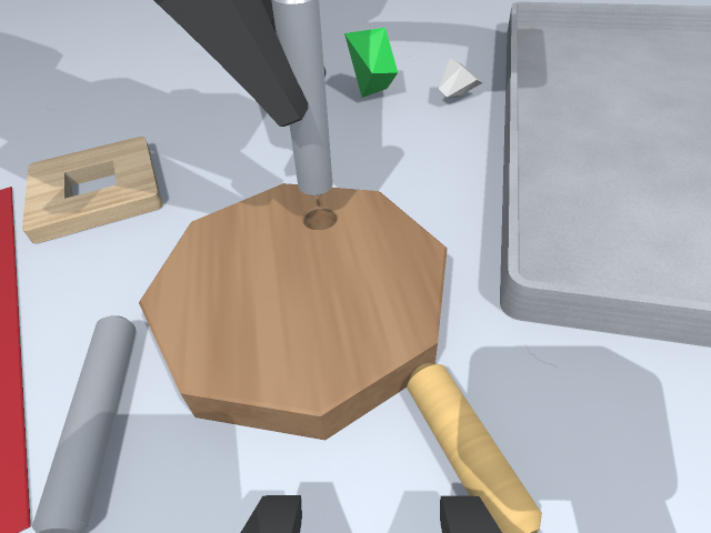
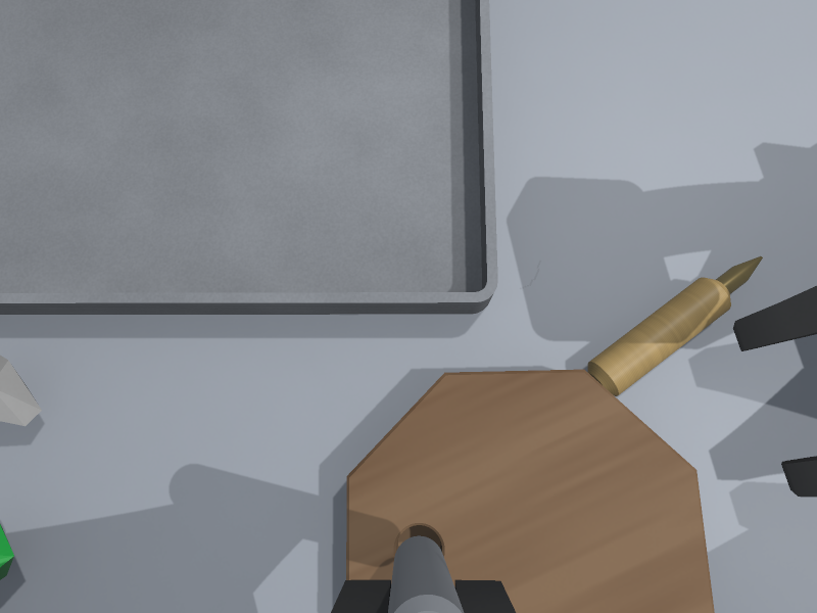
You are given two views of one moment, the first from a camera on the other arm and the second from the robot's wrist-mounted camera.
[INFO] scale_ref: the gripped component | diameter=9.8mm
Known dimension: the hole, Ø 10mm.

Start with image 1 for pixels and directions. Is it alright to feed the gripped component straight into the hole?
Yes. It's lined up and straight, so push it straight in.
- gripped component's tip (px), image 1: (315, 187)
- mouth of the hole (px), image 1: (320, 217)
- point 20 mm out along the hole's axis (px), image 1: (312, 161)
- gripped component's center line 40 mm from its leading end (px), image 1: (300, 45)
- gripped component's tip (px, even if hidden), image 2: (419, 561)
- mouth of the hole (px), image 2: (419, 550)
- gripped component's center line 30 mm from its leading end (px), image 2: (423, 598)
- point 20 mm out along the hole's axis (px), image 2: (418, 571)
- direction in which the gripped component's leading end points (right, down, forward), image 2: [0.00, 0.25, 0.97]
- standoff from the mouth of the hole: 11 mm
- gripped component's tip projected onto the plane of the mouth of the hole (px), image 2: (419, 550)
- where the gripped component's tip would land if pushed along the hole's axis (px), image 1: (319, 217)
